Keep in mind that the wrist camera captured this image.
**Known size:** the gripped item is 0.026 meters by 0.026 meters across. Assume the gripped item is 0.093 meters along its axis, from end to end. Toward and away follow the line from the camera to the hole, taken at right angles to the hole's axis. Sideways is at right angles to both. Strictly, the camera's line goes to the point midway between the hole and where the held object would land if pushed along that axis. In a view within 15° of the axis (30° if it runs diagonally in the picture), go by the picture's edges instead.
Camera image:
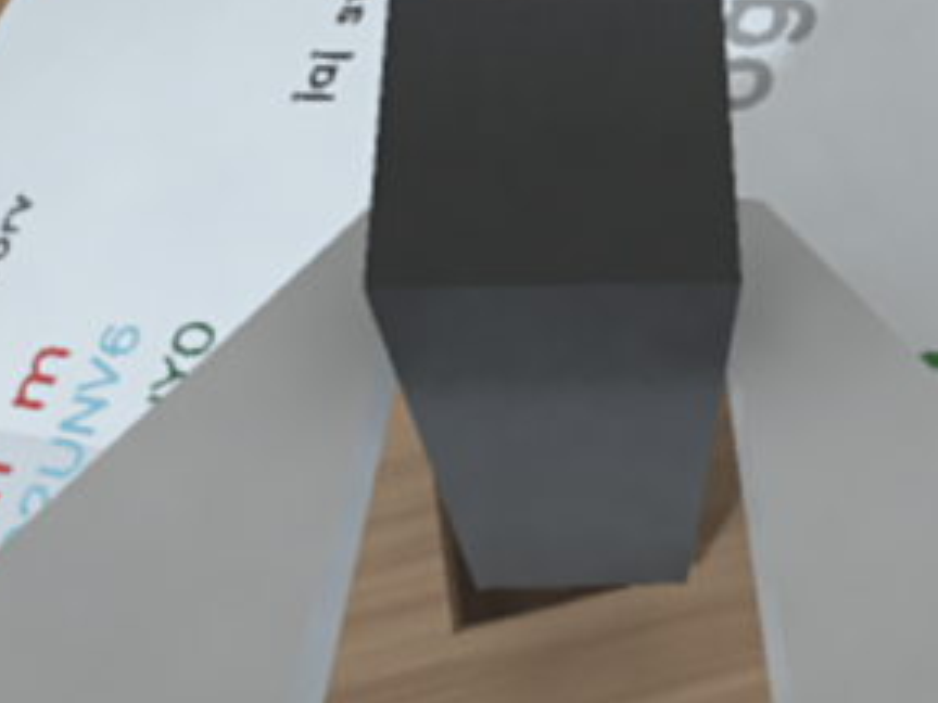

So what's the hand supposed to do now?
Tilt the gripped item's back end 4.5° to the left and 10.6° away from the viewer, pivoting on its tip. Roll it 11.6° anticlockwise, as seen from its back end. Shift the gripped item 4.5 mm to the left and 3.3 mm away from the viewer. Then push it straight in.
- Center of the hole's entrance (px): (549, 492)
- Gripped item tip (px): (582, 481)
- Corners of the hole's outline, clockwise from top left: (432, 425), (630, 373), (676, 566), (459, 625)
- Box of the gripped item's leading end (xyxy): [477, 382, 687, 588]
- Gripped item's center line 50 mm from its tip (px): (571, 337)
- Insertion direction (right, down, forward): [0.14, 0.63, 0.77]
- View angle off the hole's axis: 25.8°
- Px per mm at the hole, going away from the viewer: 7.0
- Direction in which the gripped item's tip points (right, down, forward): [-0.01, 0.52, 0.85]
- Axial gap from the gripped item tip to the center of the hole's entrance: 5.7 mm
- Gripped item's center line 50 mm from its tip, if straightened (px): (501, 277)
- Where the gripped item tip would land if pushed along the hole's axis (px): (589, 499)
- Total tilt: 11.5°
